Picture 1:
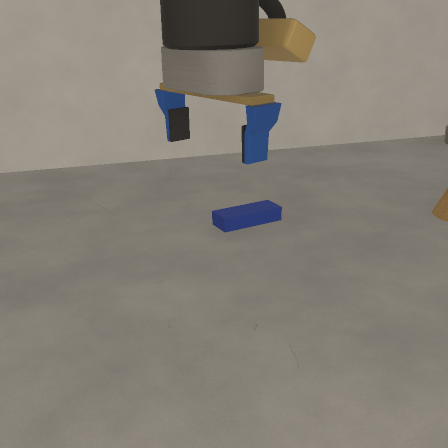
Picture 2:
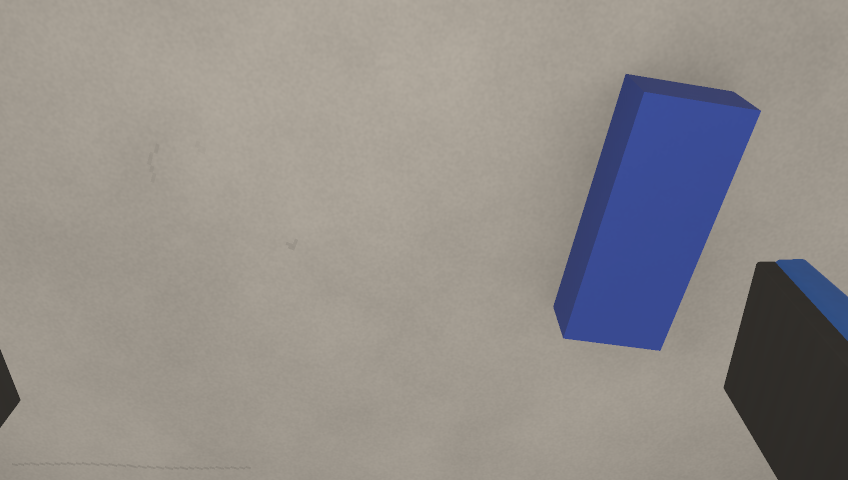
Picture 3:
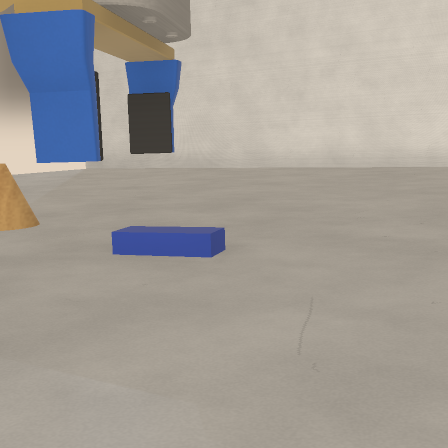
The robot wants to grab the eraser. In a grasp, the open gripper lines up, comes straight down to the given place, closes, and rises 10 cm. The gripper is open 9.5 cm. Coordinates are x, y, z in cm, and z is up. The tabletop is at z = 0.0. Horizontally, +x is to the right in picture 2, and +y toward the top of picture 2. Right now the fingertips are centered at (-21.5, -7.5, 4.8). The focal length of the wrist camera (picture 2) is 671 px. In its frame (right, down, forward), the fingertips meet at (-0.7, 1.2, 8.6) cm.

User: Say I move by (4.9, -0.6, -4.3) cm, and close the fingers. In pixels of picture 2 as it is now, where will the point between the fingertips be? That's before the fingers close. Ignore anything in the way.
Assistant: (643, 220)

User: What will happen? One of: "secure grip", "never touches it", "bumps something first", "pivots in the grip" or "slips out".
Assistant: secure grip

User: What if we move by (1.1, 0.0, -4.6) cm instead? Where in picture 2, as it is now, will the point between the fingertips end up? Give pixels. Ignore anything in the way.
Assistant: (441, 184)
